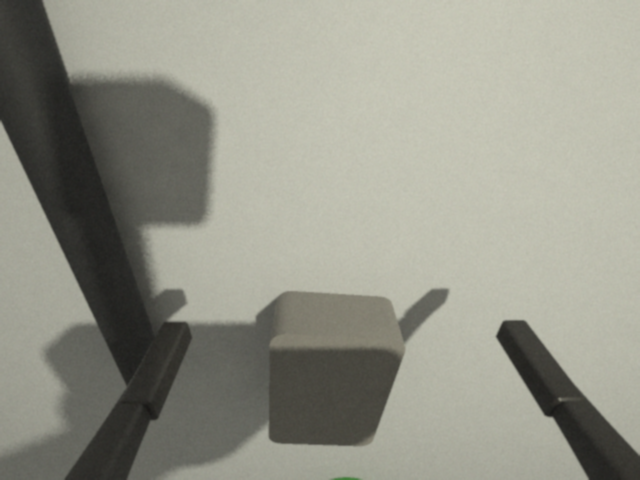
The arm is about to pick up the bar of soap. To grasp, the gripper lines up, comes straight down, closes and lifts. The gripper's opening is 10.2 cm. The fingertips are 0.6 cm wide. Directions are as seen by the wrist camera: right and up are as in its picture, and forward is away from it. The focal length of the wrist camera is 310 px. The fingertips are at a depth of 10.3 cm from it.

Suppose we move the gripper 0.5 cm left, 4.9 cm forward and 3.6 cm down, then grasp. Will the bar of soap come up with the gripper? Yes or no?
Yes

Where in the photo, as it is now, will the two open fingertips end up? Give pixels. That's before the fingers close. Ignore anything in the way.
[223, 375] and [431, 374]

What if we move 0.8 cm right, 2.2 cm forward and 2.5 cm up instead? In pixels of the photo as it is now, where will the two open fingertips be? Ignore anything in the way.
[233, 250] and [485, 250]

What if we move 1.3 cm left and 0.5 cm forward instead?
[158, 325] and [452, 324]

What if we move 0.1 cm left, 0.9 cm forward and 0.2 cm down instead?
[199, 328] and [482, 327]

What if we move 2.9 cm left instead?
[101, 329] and [409, 328]

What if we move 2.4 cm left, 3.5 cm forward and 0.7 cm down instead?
[169, 322] and [399, 322]

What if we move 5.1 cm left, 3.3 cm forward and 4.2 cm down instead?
[105, 403] and [339, 401]

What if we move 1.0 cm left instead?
[159, 329] and [467, 328]
